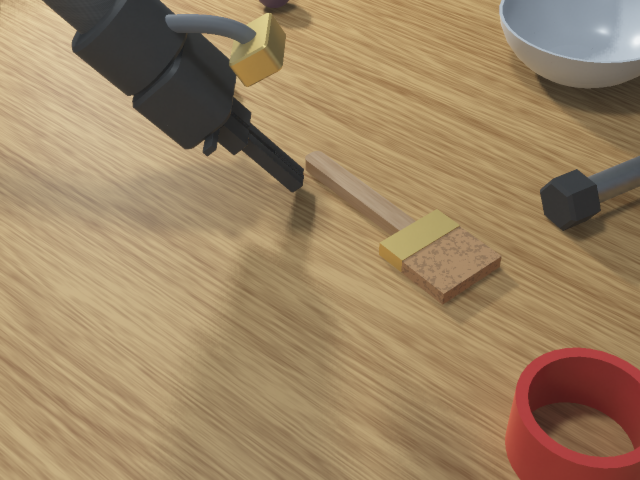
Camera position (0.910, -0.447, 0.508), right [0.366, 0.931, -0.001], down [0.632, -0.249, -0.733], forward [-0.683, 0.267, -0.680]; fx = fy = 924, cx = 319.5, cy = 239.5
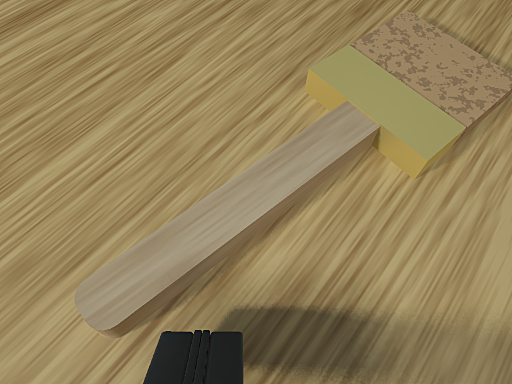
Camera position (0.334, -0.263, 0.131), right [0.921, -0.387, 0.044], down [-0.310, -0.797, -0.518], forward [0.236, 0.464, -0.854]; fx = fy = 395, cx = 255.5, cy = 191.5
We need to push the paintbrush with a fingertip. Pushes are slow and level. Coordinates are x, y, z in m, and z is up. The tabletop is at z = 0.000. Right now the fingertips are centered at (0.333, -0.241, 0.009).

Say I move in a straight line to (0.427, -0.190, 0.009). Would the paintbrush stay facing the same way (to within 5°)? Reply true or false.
true

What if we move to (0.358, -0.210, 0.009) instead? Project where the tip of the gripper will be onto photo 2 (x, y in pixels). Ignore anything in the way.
(242, 231)
